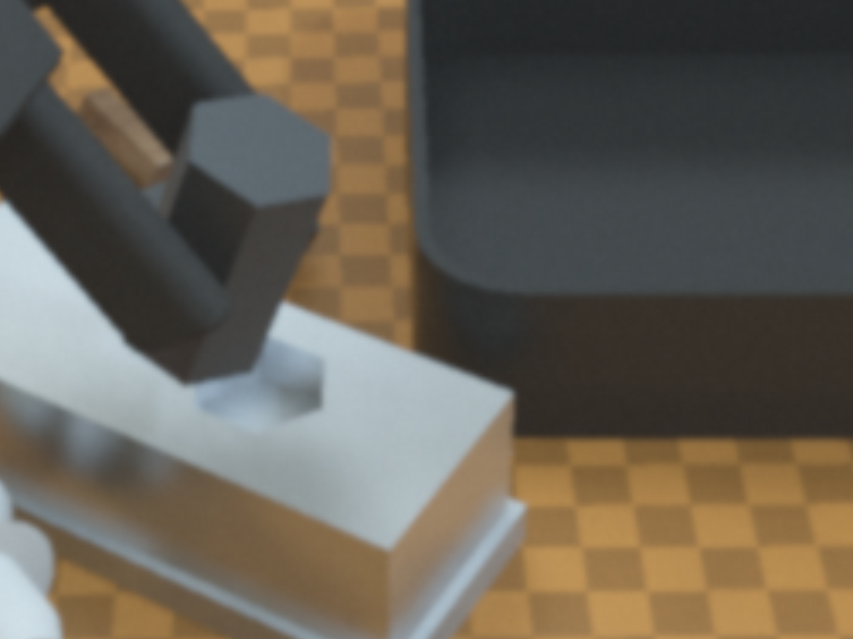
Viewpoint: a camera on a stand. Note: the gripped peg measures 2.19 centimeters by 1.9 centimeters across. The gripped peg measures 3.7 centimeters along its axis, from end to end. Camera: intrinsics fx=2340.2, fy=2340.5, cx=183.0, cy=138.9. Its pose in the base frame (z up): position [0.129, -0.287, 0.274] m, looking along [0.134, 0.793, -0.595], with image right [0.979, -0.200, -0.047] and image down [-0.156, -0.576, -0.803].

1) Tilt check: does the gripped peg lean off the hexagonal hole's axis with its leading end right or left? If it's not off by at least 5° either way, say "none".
Left

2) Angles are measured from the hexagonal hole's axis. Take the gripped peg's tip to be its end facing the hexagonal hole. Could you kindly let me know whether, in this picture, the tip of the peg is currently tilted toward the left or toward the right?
The tip is tilted toward the left.

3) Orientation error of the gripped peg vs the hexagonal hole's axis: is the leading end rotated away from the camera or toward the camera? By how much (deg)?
8° away

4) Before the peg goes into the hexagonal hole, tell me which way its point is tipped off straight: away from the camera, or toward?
Away

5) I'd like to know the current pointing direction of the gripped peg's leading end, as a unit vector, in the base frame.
[-0.27, 0.18, -0.95]

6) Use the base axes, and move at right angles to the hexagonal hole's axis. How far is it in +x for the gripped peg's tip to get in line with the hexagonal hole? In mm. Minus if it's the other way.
12.0

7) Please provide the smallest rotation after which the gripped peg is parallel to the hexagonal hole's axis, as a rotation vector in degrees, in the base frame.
[-11, -15, 0]

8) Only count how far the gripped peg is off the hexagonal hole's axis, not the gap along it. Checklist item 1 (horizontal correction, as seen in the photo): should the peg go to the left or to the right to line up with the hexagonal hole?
Right

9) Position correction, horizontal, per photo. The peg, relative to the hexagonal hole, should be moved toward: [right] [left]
Right

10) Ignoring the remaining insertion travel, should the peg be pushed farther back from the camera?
Yes.

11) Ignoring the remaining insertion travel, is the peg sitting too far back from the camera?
No.
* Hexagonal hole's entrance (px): (259, 382)
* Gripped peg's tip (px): (190, 328)
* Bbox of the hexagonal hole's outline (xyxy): [194, 336, 324, 430]
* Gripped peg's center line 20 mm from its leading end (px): (227, 234)
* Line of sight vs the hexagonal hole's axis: 47°
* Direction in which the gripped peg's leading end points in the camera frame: [-0.25, 0.70, 0.67]
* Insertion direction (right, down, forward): [0.05, 0.80, 0.59]
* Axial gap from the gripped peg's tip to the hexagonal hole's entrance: 22.4 mm
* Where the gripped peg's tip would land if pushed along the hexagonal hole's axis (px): (197, 443)
